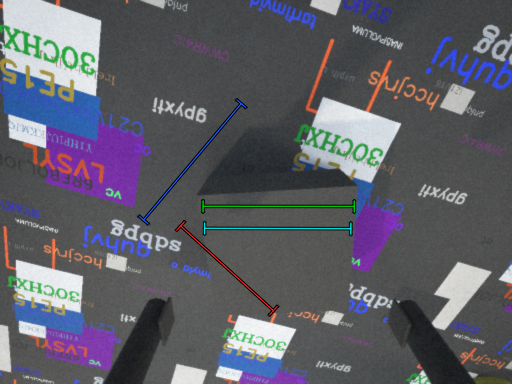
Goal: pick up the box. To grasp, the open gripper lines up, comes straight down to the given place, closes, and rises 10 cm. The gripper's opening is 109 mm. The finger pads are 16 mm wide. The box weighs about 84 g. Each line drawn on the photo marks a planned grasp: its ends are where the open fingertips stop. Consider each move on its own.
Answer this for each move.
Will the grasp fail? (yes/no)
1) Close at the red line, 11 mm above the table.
yes
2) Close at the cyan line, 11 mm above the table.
no
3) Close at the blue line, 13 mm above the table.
yes
